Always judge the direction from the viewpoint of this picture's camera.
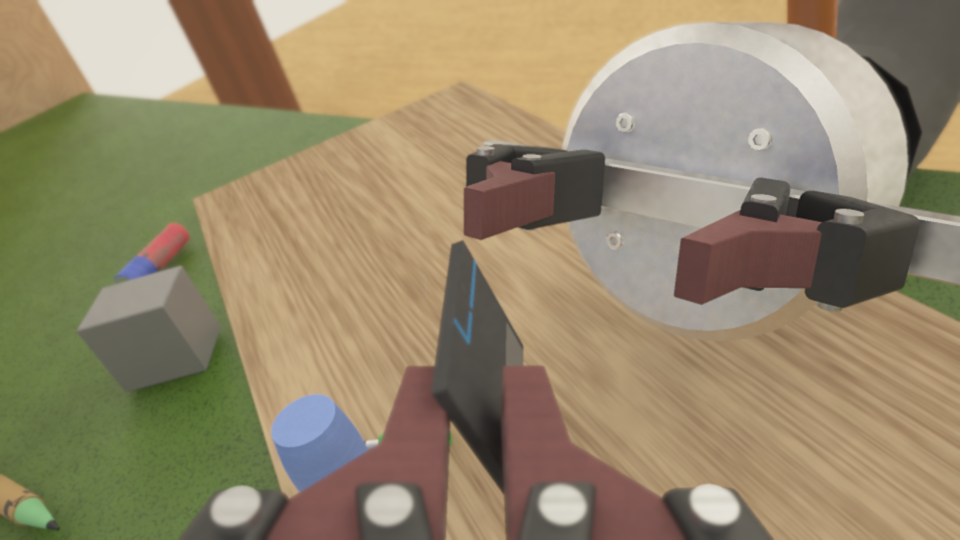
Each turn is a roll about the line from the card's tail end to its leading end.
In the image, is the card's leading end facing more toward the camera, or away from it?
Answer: away
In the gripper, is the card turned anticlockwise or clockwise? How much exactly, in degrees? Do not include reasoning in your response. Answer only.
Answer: 25 deg anticlockwise
